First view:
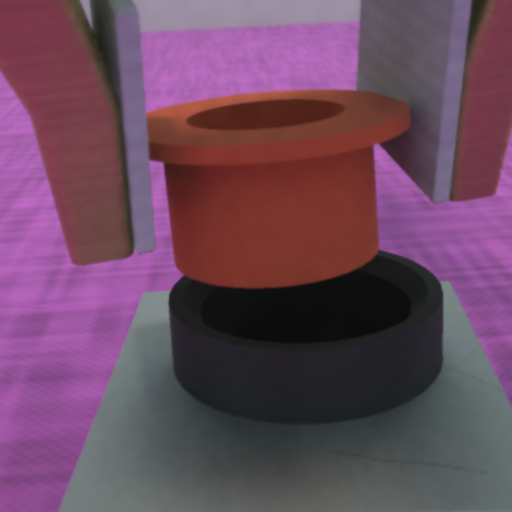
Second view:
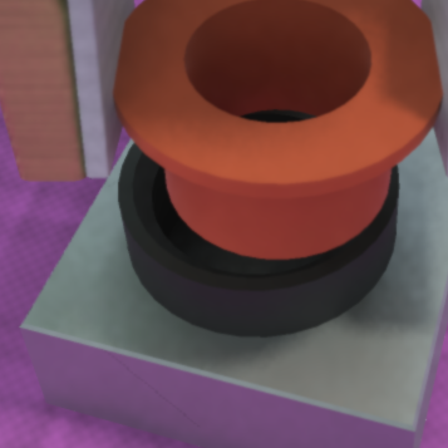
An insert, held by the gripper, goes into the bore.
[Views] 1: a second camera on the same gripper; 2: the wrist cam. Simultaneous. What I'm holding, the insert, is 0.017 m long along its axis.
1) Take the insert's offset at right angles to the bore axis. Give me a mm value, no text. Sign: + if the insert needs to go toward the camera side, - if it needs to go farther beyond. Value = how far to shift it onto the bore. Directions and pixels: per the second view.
-3.1

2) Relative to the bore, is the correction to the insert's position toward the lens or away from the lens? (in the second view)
Away from the lens

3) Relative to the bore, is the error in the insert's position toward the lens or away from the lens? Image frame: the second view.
Toward the lens

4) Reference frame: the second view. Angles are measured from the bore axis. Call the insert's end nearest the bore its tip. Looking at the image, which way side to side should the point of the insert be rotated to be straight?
Right

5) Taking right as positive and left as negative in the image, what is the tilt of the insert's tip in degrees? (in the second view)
-2°

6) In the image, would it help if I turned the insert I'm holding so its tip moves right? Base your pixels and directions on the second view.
Yes

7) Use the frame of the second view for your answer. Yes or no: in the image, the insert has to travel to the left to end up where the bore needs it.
Yes

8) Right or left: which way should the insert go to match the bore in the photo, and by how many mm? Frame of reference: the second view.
Left, 2.3 mm

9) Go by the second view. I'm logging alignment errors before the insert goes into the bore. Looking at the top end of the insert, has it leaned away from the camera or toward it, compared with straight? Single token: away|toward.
toward

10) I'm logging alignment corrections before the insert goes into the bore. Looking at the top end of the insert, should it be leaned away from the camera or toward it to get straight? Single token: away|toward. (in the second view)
away

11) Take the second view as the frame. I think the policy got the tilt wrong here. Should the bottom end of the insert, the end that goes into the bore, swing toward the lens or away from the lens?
toward
